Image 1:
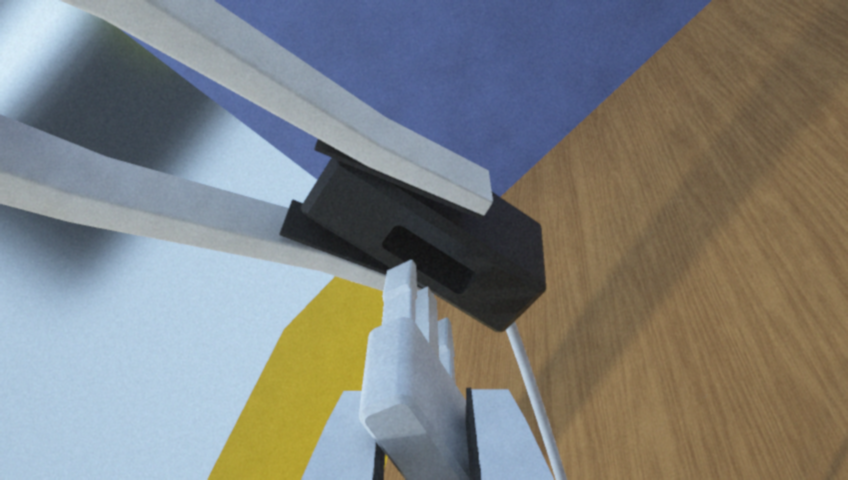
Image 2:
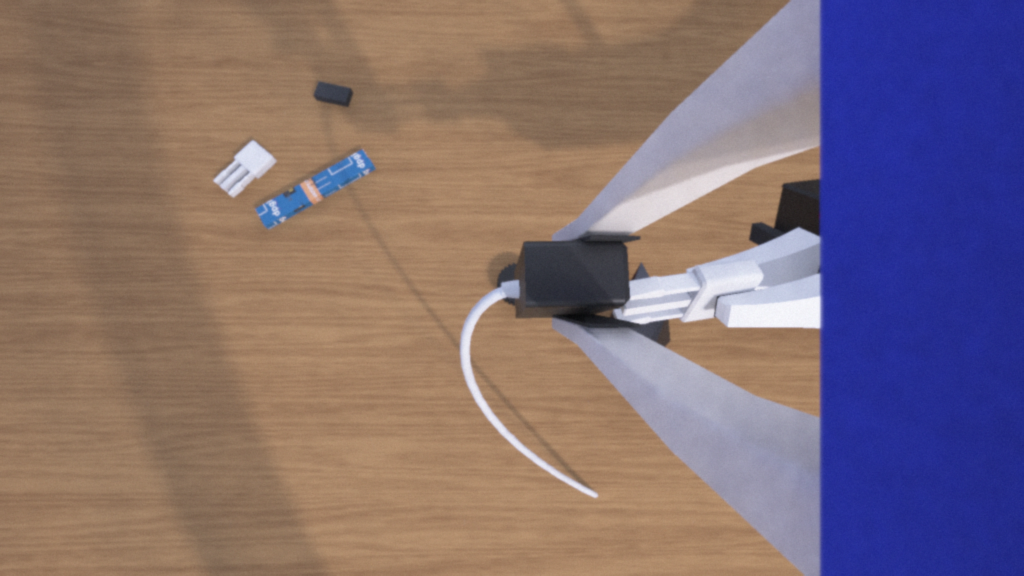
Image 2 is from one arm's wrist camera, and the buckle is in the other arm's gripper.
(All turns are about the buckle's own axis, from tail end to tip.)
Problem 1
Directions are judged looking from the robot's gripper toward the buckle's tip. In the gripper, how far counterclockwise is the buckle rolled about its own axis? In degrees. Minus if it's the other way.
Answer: 27
